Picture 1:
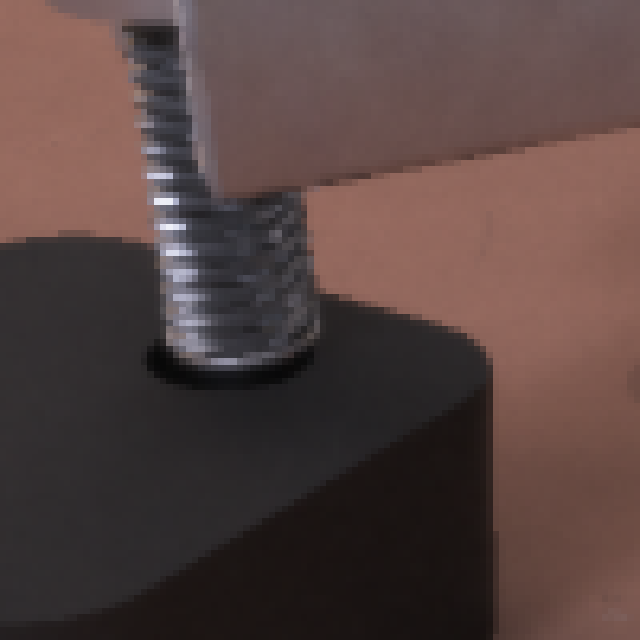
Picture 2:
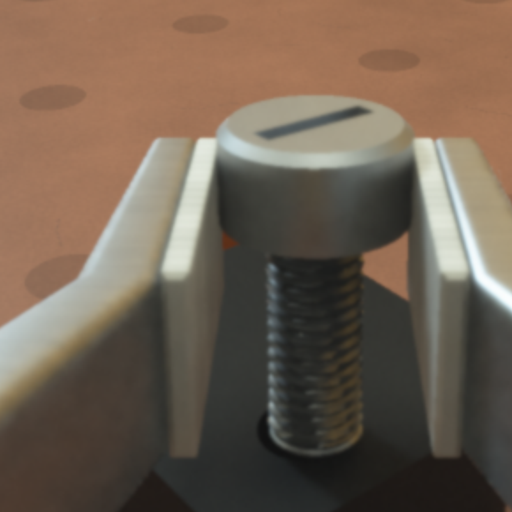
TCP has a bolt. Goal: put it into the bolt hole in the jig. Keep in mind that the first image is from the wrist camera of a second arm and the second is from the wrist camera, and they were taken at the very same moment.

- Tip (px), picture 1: [246, 339]
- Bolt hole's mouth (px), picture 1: [229, 356]
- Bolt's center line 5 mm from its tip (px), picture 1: [236, 266]
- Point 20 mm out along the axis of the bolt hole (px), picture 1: [216, 56]
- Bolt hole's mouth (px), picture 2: [306, 427]
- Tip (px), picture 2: [315, 431]
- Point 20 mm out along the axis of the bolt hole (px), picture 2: [301, 267]
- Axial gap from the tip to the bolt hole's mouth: 1 mm
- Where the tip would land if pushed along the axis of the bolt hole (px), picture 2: [315, 435]
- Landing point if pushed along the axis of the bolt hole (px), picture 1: [246, 347]
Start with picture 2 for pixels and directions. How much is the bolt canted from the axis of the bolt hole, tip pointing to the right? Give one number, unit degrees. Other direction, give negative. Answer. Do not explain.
-1
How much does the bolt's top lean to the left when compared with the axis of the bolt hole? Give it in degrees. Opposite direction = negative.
-1
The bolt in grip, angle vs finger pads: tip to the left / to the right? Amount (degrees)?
0 degrees
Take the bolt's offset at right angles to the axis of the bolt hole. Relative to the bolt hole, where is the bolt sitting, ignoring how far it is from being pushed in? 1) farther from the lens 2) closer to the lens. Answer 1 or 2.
2
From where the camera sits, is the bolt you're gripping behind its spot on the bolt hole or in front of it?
In front
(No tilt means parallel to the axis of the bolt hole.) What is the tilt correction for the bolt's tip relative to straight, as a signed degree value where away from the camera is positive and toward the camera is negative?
+5°
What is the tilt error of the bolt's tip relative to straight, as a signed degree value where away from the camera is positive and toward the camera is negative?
-5°
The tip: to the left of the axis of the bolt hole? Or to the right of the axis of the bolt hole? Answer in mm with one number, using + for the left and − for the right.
-1
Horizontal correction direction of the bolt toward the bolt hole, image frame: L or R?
L
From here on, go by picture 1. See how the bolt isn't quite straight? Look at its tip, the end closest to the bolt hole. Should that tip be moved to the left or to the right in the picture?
Left
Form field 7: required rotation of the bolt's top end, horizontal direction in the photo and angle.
Right, 5°
